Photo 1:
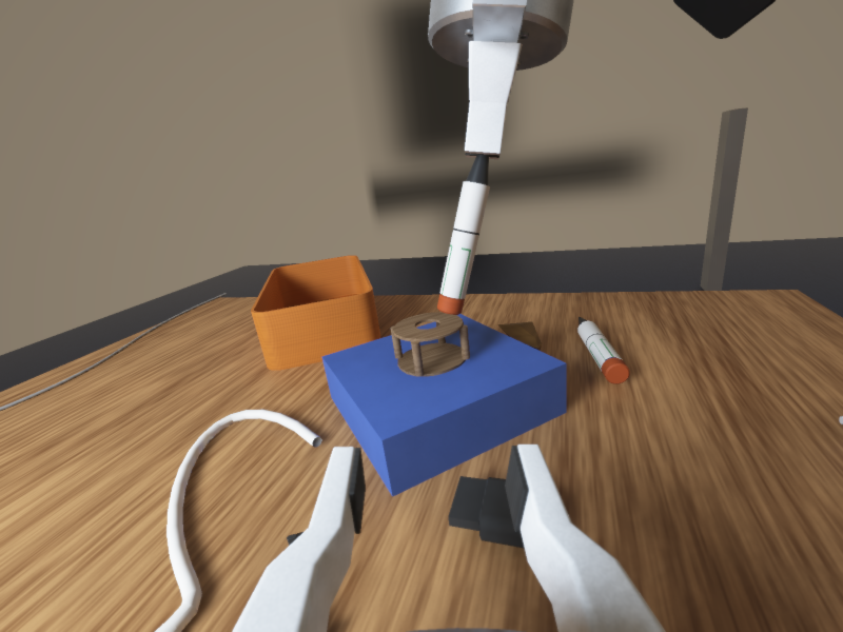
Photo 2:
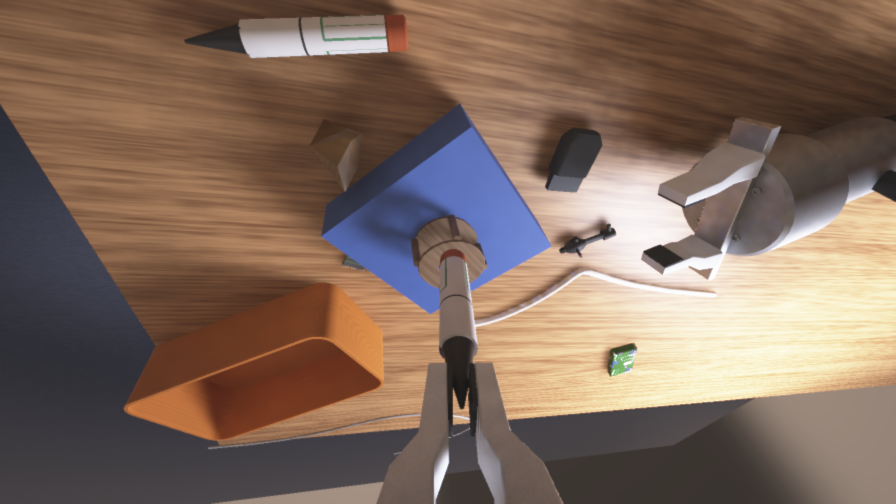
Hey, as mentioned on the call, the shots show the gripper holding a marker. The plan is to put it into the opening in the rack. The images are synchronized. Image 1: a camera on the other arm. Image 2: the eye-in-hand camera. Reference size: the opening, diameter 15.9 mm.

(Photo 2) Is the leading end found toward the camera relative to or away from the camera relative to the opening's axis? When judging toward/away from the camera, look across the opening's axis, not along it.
Toward

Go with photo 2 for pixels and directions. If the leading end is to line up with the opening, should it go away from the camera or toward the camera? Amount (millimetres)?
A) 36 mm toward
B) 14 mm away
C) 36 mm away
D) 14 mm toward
B

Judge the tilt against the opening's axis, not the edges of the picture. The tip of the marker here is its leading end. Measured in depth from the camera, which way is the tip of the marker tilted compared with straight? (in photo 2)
Away from the camera

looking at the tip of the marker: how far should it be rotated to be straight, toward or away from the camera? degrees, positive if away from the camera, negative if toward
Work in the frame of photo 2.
-18°
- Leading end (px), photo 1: (449, 311)
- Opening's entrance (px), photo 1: (427, 324)
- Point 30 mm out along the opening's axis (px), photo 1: (421, 276)
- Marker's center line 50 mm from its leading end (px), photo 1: (467, 227)
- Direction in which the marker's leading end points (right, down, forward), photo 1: [-0.19, 0.95, 0.25]
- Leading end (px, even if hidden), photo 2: (453, 259)
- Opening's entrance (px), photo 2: (451, 267)
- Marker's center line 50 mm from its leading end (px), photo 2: (456, 311)
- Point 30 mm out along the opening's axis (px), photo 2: (459, 305)
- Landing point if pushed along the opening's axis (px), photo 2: (451, 251)
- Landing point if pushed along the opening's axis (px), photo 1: (450, 322)
